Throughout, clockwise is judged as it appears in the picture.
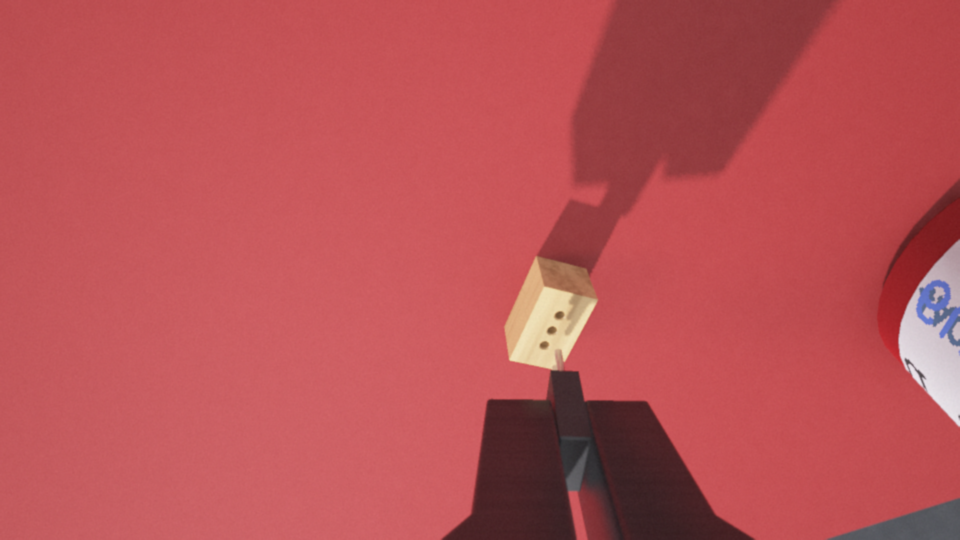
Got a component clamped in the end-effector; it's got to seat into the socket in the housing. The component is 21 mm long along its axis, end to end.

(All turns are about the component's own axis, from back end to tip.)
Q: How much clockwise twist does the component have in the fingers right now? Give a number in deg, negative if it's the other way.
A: +2

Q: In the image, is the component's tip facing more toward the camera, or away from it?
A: Away

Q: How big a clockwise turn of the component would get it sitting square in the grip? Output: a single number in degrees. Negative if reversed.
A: -2
